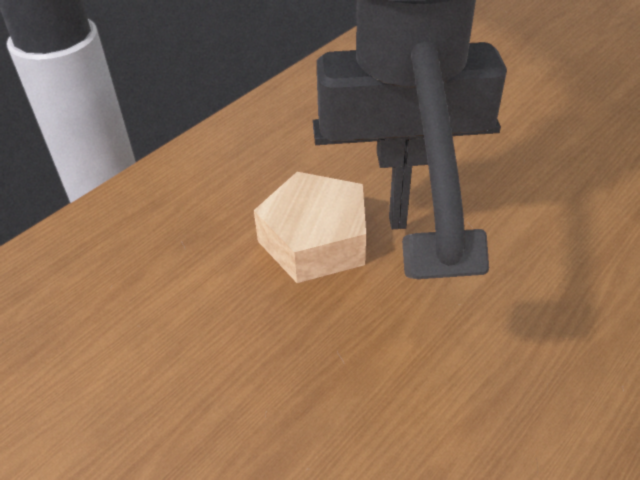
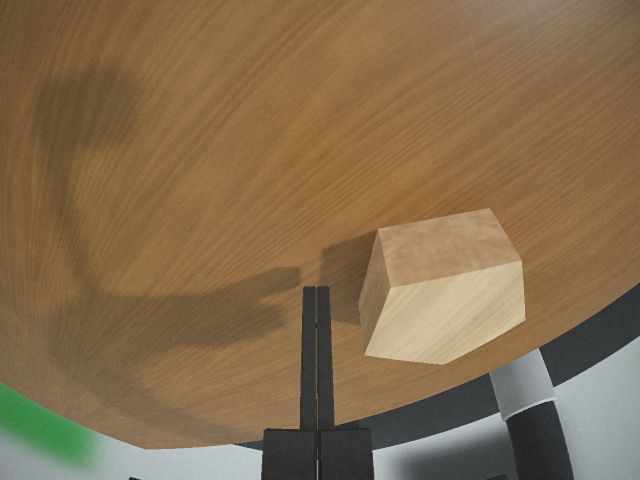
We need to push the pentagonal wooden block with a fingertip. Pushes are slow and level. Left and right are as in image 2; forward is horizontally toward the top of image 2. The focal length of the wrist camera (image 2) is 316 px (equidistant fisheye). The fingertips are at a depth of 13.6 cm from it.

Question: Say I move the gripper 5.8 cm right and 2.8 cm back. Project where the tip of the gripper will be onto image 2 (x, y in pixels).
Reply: [427, 323]

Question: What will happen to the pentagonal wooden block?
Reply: It slides, and turns counterclockwise by about 35° (seen from above).

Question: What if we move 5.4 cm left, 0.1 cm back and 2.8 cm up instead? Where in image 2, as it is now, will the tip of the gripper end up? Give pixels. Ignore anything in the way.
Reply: [184, 347]

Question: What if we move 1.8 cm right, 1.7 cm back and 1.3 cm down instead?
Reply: [352, 294]
